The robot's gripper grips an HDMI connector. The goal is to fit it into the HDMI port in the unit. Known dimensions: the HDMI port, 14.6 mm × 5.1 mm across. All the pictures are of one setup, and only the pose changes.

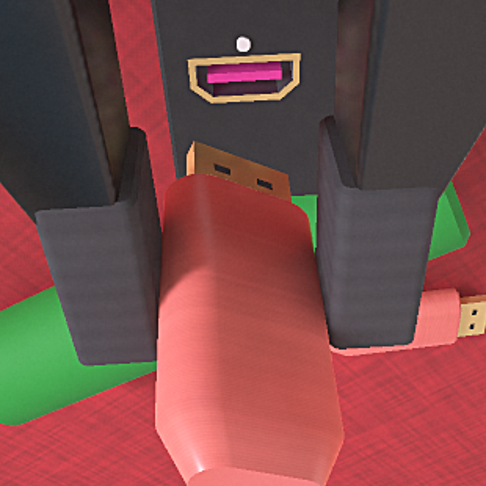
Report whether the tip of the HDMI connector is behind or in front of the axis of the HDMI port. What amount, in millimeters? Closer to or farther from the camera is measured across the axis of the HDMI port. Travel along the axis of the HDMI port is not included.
4 mm behind
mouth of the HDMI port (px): (244, 79)
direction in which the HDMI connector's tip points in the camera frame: [-0.07, -0.79, 0.61]

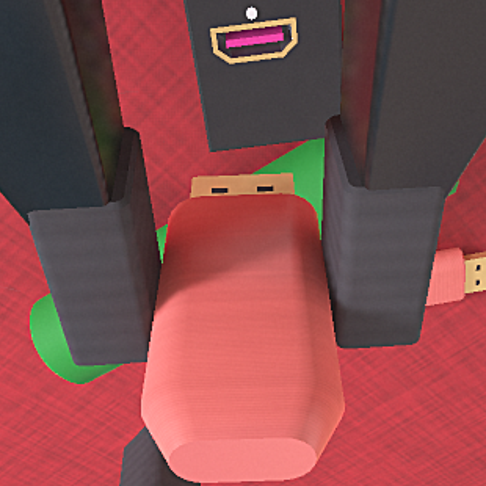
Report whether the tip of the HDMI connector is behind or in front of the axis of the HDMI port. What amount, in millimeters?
2 mm behind
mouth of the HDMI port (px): (254, 42)
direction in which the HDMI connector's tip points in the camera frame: [-0.02, -0.69, 0.73]
